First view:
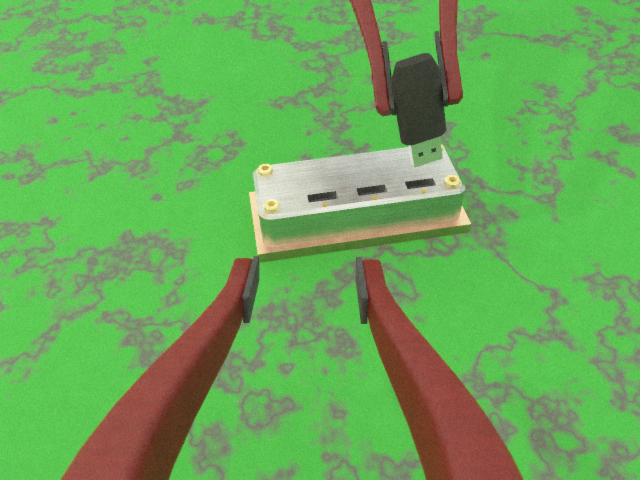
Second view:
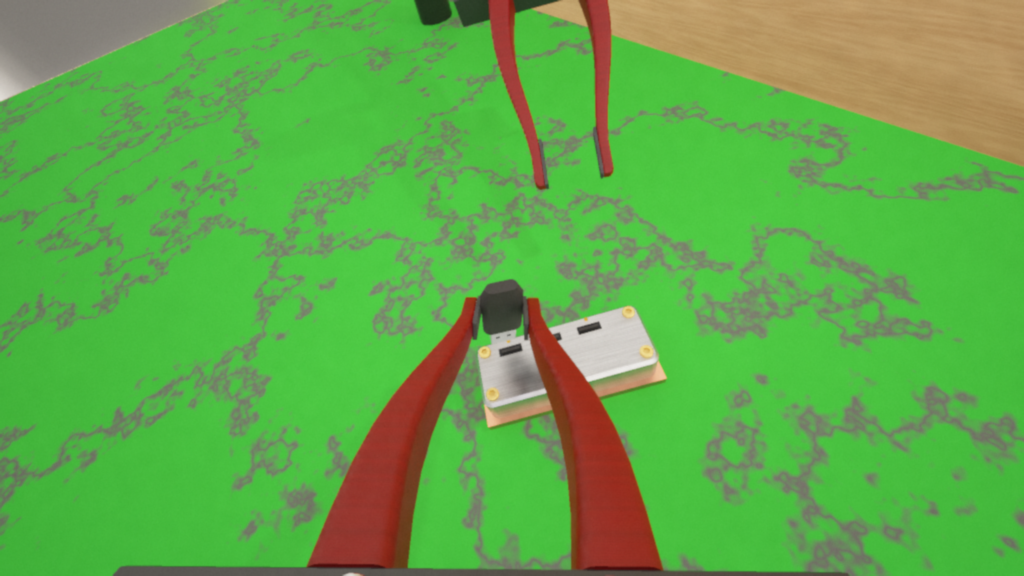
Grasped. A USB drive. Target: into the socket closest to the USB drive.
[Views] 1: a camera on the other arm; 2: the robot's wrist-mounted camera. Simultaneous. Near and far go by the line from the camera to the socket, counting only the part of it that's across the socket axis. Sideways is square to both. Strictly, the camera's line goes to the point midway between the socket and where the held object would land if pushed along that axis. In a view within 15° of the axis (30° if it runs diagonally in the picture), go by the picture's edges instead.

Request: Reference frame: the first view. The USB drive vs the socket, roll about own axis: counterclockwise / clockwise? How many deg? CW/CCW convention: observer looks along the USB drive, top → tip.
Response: counterclockwise, 3 deg
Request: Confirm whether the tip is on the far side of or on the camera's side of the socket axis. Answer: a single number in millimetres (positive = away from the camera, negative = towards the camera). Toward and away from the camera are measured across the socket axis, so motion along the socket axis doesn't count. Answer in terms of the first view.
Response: 0
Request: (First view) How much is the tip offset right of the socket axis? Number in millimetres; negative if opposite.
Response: 1
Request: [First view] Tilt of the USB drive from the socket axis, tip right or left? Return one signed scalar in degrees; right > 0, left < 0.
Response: 12
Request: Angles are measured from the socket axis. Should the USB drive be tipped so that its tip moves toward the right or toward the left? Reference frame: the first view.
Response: Its tip should move toward the left.
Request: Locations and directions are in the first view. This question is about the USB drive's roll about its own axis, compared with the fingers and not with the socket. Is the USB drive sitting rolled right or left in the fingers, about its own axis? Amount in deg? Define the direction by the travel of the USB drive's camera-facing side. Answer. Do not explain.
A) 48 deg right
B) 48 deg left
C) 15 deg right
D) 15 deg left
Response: C
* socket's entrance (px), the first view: [420, 183]
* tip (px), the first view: [426, 160]
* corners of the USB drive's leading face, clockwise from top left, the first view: [410, 162], [439, 153], [443, 159], [414, 168]
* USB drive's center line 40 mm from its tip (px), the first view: [414, 71]
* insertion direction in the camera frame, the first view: [0.02, 0.69, 0.72]
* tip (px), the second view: [502, 337]
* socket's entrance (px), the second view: [510, 350]
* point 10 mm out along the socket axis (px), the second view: [506, 340]
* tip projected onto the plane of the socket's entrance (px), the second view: [507, 349]
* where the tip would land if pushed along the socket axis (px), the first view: [423, 184]
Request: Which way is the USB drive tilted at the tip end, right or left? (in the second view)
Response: Left
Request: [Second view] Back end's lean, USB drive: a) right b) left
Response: a
